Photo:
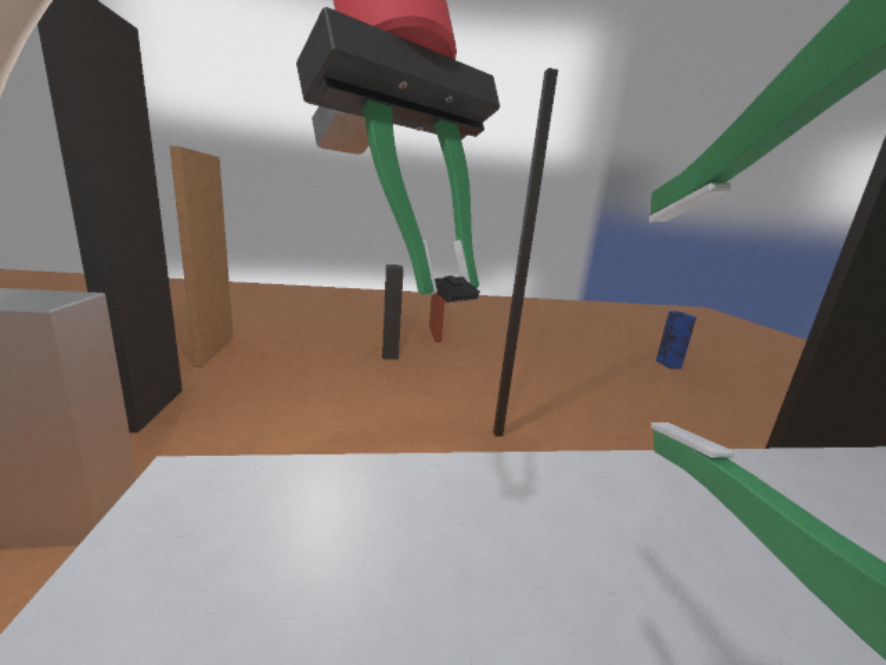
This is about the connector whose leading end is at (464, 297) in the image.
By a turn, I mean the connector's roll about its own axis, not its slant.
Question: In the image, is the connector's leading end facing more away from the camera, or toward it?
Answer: toward
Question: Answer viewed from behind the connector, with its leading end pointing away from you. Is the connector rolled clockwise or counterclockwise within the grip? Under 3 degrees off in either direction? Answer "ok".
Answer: ok
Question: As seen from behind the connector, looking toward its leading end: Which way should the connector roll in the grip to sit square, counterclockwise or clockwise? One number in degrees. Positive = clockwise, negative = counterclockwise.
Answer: 0
